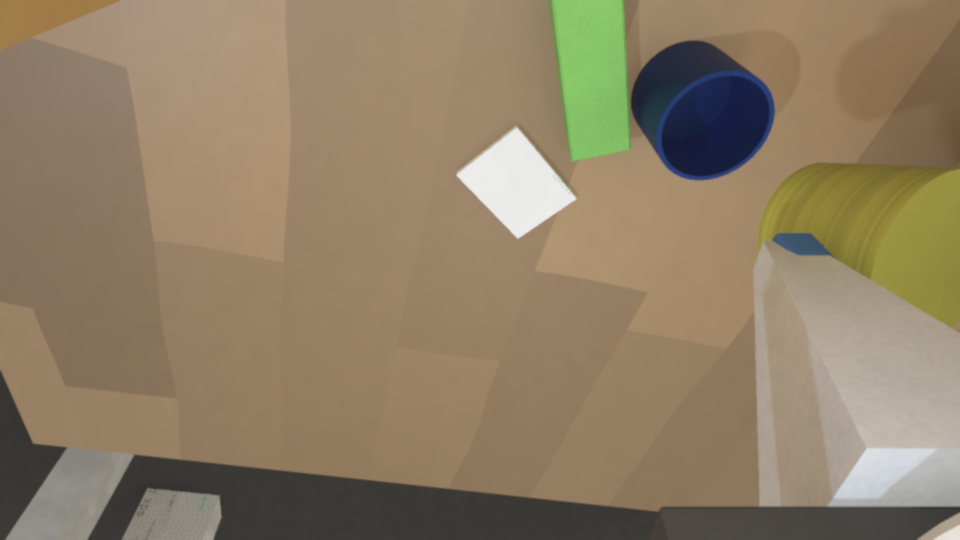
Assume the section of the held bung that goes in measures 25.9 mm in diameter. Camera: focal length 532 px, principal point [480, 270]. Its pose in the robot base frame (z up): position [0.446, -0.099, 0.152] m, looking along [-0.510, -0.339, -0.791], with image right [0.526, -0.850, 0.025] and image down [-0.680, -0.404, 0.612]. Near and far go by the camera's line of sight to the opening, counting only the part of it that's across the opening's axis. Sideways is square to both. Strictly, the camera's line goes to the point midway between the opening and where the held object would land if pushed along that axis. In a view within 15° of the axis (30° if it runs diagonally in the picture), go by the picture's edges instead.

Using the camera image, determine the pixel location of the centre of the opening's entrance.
[714, 129]
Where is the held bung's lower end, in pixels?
[809, 226]
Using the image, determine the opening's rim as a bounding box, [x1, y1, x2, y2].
[661, 76, 769, 176]
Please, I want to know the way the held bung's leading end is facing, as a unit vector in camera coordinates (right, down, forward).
[-0.28, -0.29, 0.92]
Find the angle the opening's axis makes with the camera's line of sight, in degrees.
33°
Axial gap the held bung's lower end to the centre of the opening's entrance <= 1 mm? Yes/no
no
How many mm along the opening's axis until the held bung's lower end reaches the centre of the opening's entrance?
41.3 mm
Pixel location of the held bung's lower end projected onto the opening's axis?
[795, 216]
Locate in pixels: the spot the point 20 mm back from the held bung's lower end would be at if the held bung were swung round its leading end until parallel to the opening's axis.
[871, 292]
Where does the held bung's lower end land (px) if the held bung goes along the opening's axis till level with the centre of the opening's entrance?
[725, 137]
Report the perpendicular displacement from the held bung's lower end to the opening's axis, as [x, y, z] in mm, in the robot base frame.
[0.1, 4.1, 0.0]
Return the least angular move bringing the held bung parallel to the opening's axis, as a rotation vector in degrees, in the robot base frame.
[-3, -25, 0]
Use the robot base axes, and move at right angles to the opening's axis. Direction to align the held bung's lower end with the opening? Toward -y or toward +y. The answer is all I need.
+y
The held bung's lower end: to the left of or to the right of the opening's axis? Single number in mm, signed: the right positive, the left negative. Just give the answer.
0.5
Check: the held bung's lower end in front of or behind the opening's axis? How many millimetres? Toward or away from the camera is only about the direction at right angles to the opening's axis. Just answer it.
behind, 4.1 mm
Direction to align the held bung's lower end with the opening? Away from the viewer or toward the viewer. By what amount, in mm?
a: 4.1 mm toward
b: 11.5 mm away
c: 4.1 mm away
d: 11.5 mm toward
a
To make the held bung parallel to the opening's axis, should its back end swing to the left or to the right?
left
